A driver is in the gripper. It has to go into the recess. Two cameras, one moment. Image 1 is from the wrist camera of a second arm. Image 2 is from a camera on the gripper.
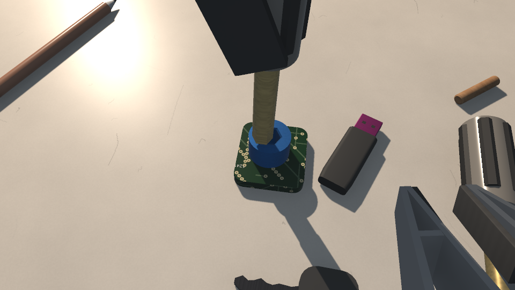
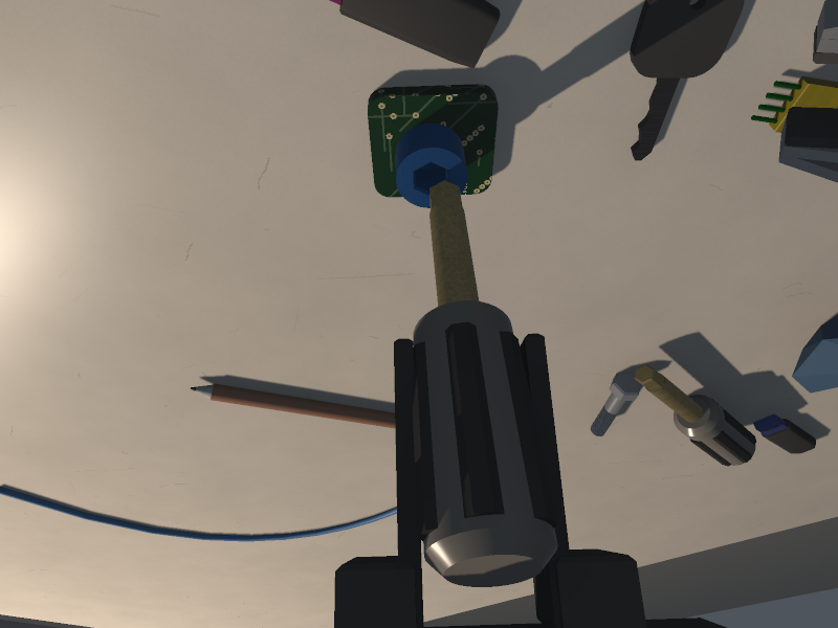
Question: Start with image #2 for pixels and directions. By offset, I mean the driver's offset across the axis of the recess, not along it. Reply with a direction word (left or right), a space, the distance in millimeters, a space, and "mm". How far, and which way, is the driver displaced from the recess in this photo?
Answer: right 3 mm
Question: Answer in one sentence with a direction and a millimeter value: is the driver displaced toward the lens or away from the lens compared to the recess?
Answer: It is displaced 4 mm away from the lens.
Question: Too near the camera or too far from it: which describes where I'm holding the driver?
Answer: Too far from it.
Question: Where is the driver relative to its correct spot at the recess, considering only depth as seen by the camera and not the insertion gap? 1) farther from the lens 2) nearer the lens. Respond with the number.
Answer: 1
